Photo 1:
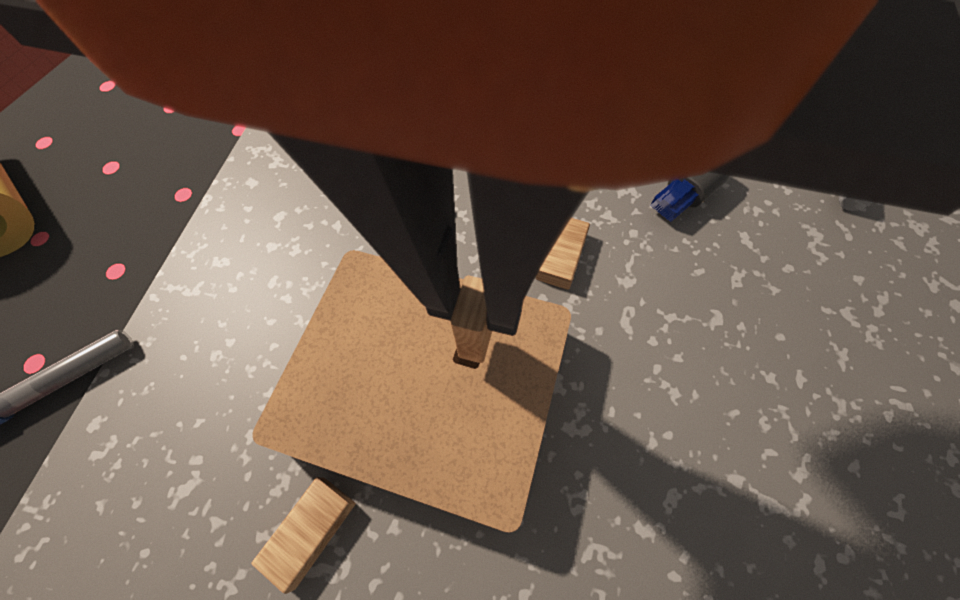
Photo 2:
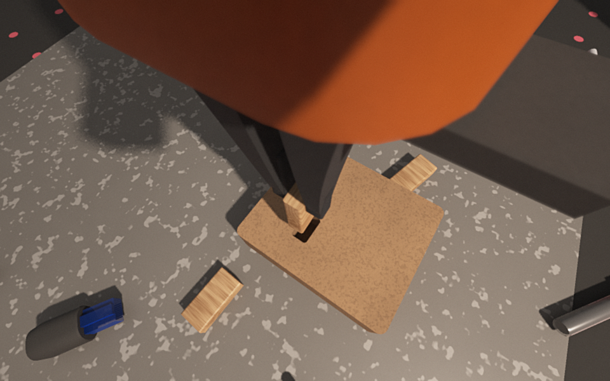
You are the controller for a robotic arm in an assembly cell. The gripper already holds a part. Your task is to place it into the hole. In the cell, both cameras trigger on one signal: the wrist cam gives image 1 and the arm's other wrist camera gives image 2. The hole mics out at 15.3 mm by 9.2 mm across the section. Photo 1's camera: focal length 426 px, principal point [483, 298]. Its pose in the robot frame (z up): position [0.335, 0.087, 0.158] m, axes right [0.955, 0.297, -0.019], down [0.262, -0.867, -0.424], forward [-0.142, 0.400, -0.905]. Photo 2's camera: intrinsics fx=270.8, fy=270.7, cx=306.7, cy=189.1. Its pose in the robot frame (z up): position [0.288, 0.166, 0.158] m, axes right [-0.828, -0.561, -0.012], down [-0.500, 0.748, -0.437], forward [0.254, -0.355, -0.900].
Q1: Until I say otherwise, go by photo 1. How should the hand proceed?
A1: Turn the part 2 degrees clockwise, as seen from its back end. Shift the part 1.8 mm to the left and 1.5 mm away from the viewer. Then guide it straight in.
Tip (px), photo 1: [476, 339]
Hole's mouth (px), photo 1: [471, 345]
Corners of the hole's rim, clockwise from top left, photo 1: [465, 321], [491, 328], [477, 370], [451, 362]
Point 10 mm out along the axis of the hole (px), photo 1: [470, 334]
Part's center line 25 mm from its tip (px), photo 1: [474, 308]
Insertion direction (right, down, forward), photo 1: [0.02, 0.42, 0.91]
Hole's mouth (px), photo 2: [306, 227]
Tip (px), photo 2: [302, 217]
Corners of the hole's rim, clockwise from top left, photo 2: [307, 211], [321, 220], [305, 244], [290, 234]
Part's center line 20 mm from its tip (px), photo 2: [301, 201]
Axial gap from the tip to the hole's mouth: 9.6 mm
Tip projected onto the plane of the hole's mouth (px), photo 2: [303, 224]
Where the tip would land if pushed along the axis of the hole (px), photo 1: [477, 348]
